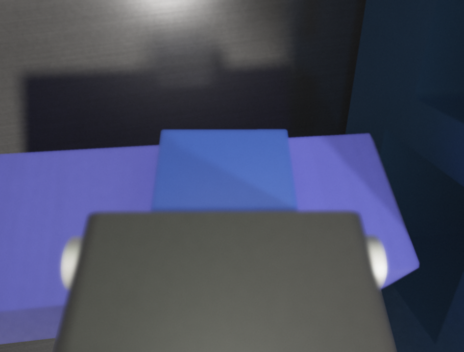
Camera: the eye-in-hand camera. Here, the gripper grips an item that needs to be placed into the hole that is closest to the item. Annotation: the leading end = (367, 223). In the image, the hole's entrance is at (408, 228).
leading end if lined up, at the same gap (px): (370, 231)
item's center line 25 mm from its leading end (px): (237, 234)
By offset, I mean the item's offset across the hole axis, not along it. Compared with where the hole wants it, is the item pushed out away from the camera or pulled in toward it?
Pushed out
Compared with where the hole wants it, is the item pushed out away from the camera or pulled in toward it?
Pushed out
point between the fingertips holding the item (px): (224, 188)
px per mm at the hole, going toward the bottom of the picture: 5.4
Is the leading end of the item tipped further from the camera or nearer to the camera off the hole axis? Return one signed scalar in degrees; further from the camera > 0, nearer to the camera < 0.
0
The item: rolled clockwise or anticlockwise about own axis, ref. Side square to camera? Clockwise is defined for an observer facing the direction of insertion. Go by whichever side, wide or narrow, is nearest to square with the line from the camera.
anticlockwise
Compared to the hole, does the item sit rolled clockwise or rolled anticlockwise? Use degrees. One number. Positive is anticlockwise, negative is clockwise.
-32
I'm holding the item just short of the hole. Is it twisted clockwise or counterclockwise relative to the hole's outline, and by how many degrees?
Clockwise, 32 degrees.
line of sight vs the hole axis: 59°
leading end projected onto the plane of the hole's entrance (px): (404, 219)
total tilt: 0°
